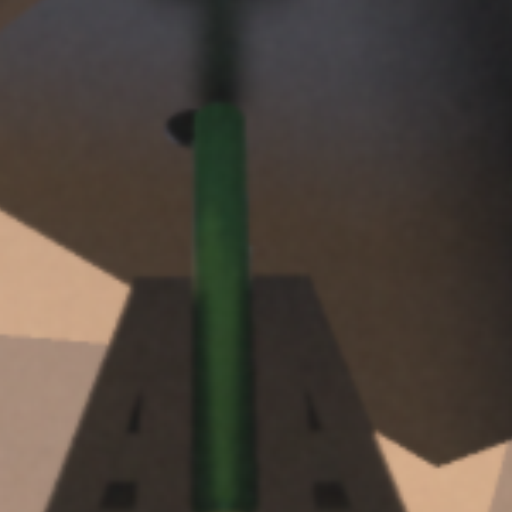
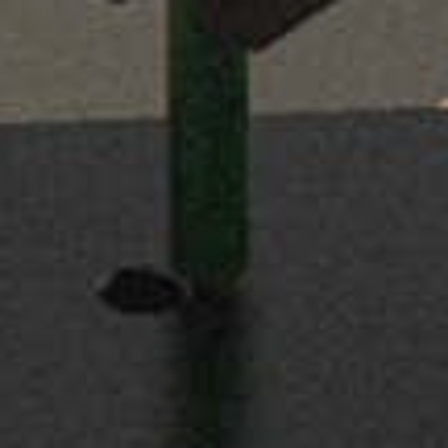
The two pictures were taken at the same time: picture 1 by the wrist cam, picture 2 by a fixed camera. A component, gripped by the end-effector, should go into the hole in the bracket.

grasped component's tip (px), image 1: (219, 114)
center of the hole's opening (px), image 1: (193, 129)
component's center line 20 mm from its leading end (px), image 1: (222, 318)
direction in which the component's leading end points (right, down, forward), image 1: [0.01, -0.73, 0.68]
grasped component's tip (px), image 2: (209, 271)
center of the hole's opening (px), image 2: (143, 289)
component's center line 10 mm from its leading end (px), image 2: (208, 113)
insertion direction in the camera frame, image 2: [0.03, 0.91, 0.41]
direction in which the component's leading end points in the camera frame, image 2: [0.04, 0.90, 0.43]
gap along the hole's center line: 0.8 mm
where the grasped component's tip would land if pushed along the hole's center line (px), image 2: (209, 282)
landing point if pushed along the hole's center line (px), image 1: (219, 108)
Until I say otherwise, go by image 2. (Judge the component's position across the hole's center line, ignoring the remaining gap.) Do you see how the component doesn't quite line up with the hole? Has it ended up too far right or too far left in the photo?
It's ended up too far right.
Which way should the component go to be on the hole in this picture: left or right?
left
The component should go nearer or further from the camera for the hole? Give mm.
Nearer, 0.8 mm.
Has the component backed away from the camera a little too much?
Yes
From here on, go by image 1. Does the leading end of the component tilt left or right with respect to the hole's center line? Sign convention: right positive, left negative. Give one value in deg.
-0.5
